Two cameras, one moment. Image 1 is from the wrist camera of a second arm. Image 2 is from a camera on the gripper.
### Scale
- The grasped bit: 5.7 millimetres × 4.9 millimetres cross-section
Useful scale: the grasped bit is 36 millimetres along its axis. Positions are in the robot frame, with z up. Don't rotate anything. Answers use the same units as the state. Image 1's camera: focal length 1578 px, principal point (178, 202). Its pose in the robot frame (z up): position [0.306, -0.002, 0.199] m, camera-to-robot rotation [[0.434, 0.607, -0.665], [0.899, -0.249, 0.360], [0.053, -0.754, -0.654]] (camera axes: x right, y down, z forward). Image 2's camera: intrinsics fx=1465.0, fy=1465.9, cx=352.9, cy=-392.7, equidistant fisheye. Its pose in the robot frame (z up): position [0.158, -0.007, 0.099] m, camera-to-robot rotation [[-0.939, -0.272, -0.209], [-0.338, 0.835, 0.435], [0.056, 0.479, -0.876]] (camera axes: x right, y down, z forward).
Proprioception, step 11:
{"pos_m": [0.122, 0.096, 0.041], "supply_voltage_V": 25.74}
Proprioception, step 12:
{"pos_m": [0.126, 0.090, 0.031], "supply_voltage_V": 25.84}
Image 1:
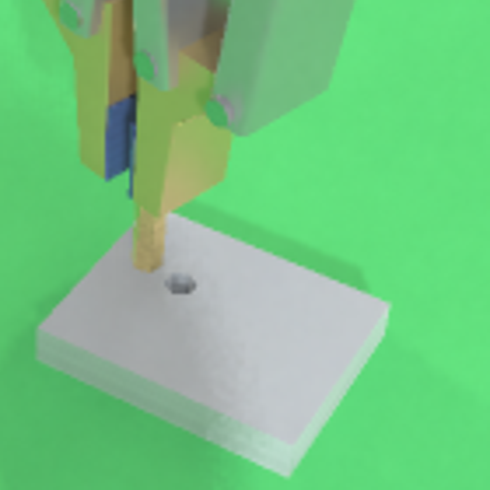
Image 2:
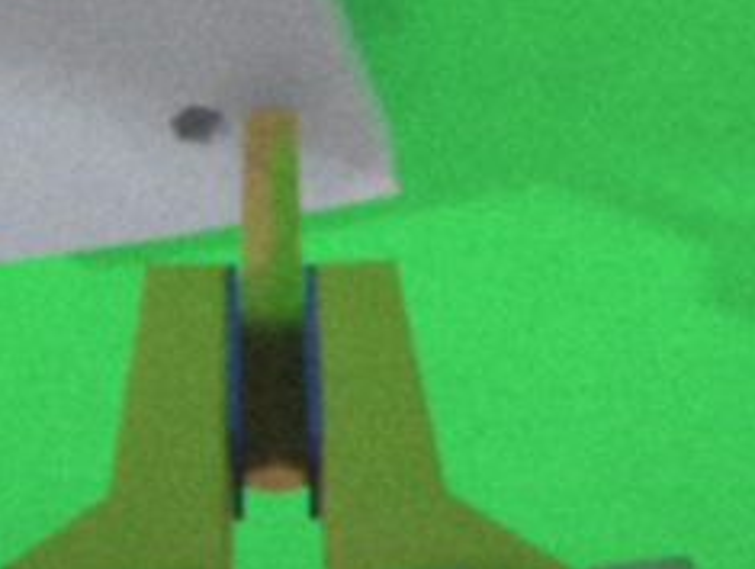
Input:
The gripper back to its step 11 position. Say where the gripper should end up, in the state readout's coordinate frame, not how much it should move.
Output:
[0.122, 0.096, 0.041]
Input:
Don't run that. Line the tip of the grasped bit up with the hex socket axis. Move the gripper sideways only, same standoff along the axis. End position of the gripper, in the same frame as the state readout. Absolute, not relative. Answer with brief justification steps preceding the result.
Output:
Now at [0.126, 0.090, 0.031]
Move by [0.005, 0.004, 0.000]
x: 0.126 + 0.005 = 0.131
y: 0.090 + 0.004 = 0.094
z: 0.031 + 0.000 = 0.031
Answer: [0.131, 0.094, 0.031]
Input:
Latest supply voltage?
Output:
25.84 V
